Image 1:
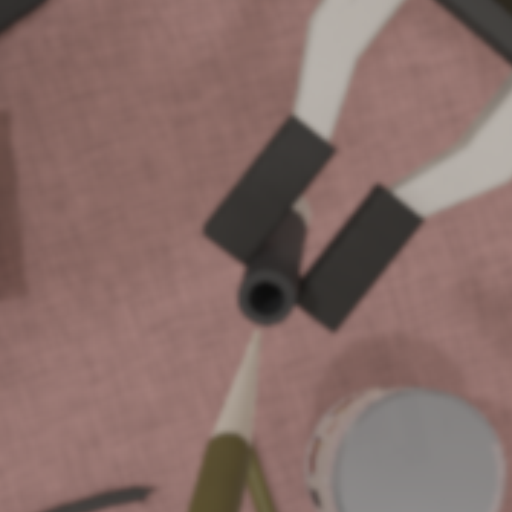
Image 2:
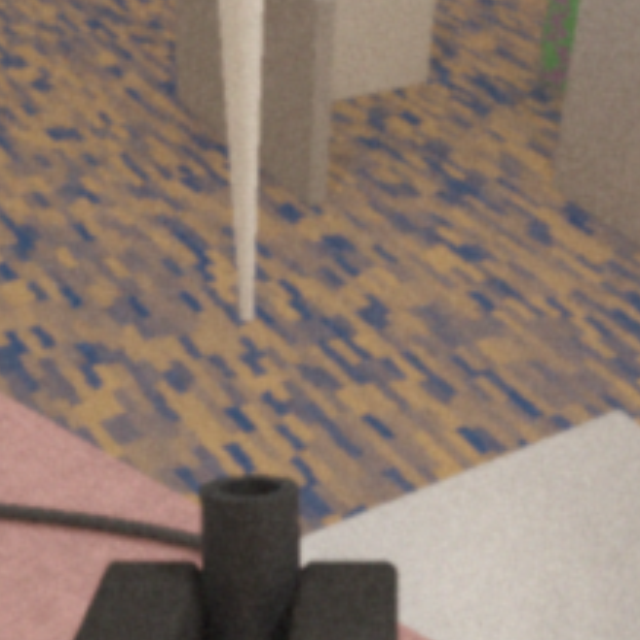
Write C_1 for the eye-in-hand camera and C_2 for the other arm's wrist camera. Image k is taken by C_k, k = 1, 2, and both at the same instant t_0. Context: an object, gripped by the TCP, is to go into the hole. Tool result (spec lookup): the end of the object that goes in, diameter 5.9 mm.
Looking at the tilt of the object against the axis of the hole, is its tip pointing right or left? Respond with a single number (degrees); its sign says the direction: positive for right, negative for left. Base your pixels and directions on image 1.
0

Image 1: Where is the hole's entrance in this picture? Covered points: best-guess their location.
(266, 298)

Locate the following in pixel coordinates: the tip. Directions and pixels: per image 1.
(257, 333)

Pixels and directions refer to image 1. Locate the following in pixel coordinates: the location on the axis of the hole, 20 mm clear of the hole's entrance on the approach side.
(257, 335)

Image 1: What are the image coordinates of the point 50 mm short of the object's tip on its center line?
(227, 459)

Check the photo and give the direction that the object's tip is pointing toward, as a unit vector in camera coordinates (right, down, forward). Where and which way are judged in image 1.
[-0.01, -0.32, 0.95]

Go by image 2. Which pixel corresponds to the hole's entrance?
(249, 487)

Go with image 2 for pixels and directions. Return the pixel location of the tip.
(246, 319)

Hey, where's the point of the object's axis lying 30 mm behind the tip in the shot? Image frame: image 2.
(241, 41)

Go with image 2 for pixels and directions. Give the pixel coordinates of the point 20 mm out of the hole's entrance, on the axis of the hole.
(246, 310)

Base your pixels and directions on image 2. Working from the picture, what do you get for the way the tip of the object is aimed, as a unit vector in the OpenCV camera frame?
[0.00, 0.99, 0.14]

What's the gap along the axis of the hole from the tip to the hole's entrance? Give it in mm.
19.0 mm

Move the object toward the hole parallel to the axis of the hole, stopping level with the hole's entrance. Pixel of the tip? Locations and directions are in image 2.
(249, 487)

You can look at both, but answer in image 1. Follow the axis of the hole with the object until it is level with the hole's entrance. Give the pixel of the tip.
(266, 298)
